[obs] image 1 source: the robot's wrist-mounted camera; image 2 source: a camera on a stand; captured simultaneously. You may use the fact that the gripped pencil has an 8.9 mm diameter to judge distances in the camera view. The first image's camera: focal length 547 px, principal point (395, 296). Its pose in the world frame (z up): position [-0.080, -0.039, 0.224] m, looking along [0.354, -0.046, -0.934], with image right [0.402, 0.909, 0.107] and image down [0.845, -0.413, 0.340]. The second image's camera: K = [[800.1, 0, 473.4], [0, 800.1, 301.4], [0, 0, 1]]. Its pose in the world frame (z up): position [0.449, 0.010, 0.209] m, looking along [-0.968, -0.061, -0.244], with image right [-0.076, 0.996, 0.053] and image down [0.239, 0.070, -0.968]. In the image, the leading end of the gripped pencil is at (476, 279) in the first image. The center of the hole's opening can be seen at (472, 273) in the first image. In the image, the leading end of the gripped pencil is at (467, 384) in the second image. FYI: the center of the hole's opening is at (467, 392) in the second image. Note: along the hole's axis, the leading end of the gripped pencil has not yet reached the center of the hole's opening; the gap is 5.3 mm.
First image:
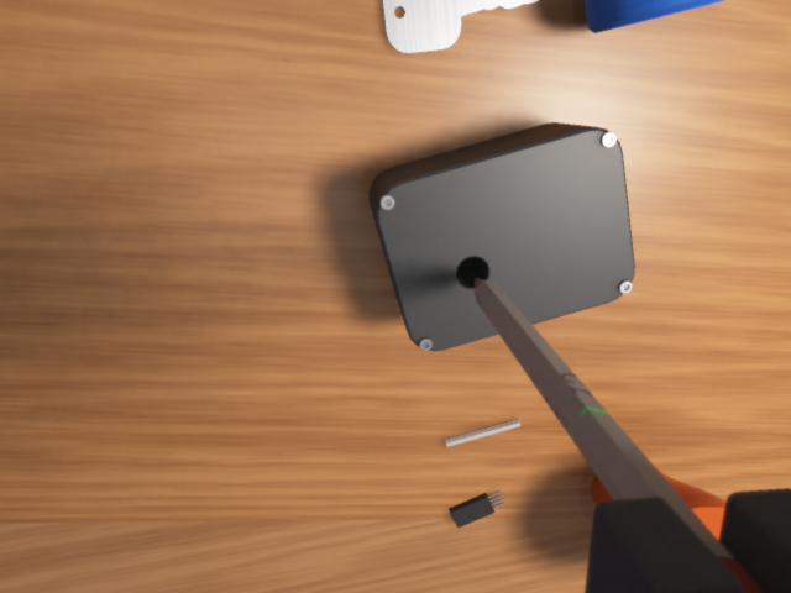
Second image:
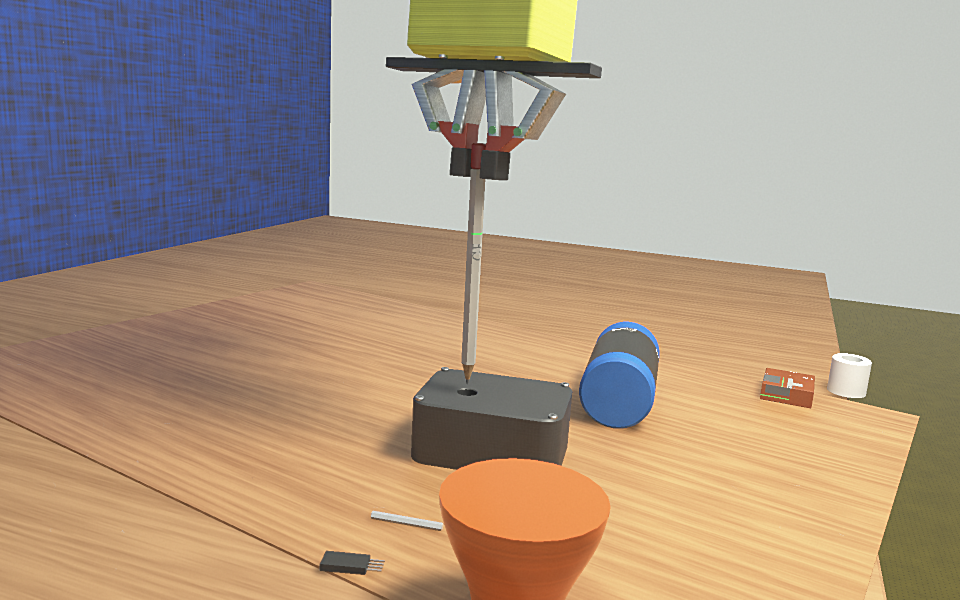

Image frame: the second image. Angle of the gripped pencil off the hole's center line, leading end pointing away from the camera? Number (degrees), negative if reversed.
0
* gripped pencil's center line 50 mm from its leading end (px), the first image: (521, 338)
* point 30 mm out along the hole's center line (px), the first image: (495, 301)
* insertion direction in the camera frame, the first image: [-0.11, -0.34, 0.93]
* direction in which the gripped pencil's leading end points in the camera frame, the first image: [-0.11, -0.35, 0.93]
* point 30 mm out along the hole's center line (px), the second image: (469, 344)
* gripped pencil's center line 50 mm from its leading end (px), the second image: (471, 303)
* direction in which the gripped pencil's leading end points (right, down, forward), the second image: [-0.05, 0.97, 0.25]
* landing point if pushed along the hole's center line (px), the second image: (466, 392)
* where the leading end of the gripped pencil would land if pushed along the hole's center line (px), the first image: (472, 274)
